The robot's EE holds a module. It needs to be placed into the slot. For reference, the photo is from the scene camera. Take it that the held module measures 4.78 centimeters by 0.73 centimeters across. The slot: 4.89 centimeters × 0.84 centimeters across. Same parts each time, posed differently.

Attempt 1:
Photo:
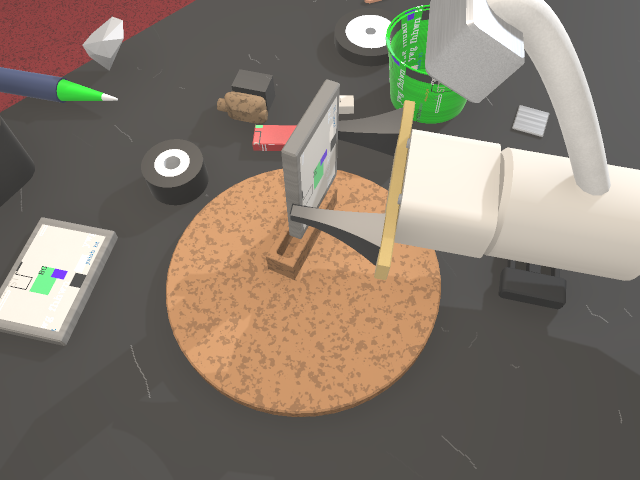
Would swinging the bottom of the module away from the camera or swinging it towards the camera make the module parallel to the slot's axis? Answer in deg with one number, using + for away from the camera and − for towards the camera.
-1

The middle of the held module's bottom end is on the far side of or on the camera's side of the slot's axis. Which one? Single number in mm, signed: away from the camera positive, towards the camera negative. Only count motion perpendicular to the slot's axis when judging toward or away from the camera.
6.4

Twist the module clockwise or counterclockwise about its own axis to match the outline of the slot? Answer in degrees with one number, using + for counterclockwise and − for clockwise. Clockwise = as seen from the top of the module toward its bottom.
-1
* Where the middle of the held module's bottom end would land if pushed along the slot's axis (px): x=314, y=210
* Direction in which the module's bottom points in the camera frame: [0.00, 0.51, 0.86]

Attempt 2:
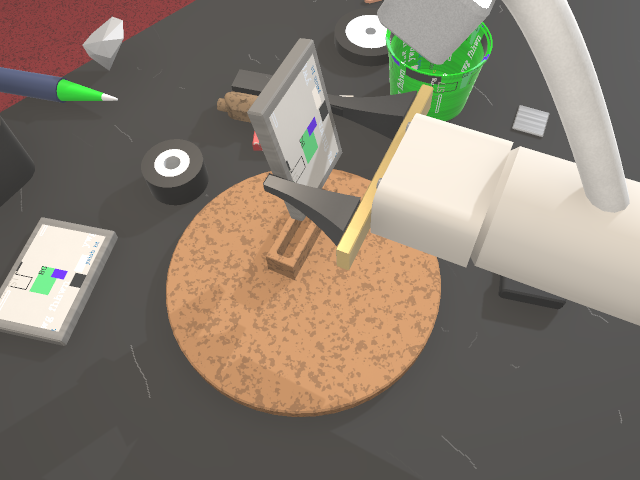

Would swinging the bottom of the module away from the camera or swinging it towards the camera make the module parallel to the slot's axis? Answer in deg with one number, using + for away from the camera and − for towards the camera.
5

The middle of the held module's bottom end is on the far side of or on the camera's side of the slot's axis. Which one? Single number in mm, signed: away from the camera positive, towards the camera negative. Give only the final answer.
1.4

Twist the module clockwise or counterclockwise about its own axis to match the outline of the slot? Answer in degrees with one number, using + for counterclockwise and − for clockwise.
0
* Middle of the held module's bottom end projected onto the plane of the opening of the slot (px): x=319, y=217
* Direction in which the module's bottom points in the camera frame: [0.21, 0.57, 0.79]

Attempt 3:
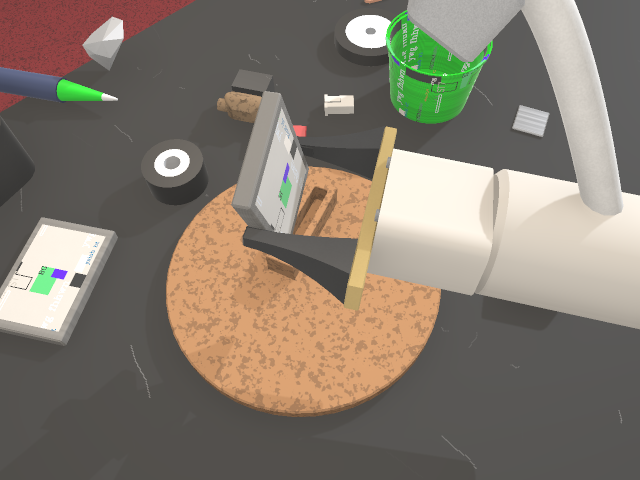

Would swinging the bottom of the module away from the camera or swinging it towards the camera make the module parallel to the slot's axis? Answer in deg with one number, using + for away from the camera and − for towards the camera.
-13

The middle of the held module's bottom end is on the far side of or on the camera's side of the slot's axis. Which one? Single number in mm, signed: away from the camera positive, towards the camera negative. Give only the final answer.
-16.2

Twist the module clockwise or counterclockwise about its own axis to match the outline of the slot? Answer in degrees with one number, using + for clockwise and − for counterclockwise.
11
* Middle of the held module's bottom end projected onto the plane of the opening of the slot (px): x=295, y=246
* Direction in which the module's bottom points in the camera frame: [0.13, 0.29, 0.95]

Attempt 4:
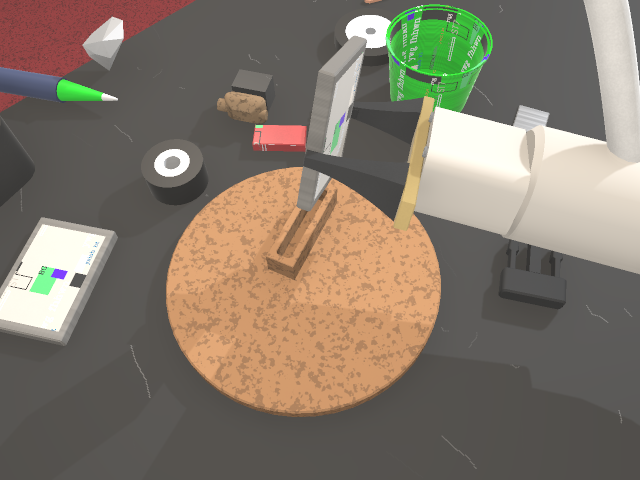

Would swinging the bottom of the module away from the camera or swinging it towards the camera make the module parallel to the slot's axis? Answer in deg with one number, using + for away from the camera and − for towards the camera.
18

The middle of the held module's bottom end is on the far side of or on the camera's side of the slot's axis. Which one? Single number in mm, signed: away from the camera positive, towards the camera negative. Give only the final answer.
1.1

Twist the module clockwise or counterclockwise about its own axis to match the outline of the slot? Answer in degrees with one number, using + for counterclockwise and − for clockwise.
-4
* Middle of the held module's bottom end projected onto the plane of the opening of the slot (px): x=320, y=218
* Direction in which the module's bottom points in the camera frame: [-0.16, 0.75, 0.64]

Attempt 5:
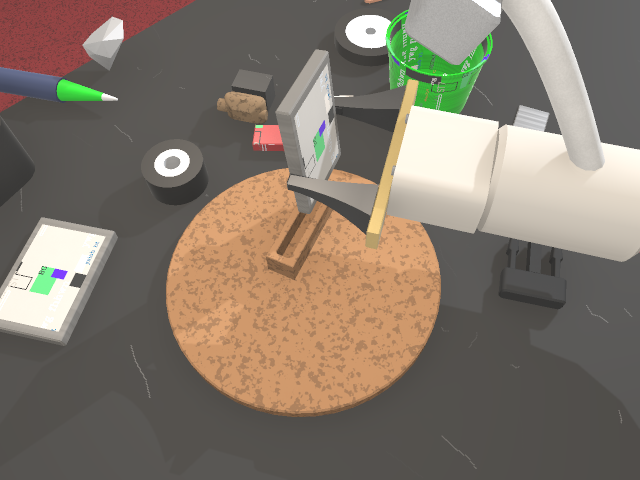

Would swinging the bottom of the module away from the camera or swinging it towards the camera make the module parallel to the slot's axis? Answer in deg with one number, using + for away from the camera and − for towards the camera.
6

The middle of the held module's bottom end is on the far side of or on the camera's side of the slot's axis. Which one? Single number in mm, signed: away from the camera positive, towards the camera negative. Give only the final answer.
20.1

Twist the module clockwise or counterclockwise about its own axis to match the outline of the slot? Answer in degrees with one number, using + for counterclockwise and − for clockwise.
-3
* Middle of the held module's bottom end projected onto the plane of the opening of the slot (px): x=320, y=190
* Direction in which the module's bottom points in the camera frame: [0.11, 0.60, 0.79]

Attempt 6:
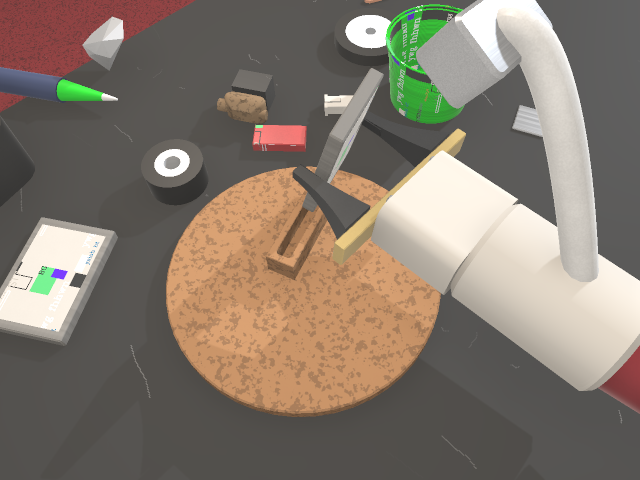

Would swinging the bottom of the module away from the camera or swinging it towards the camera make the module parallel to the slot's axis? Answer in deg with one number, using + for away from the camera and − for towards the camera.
-7

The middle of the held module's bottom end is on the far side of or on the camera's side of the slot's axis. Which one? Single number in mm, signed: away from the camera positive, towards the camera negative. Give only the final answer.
25.8

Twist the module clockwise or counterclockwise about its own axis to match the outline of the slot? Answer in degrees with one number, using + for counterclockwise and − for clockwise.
1
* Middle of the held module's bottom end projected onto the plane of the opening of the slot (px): x=325, y=182
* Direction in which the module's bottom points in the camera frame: [-0.21, 0.41, 0.89]
